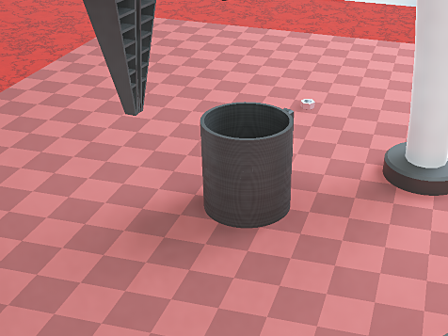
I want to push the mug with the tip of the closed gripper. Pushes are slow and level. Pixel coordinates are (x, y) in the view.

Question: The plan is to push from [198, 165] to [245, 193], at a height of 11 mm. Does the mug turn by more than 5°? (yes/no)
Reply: yes
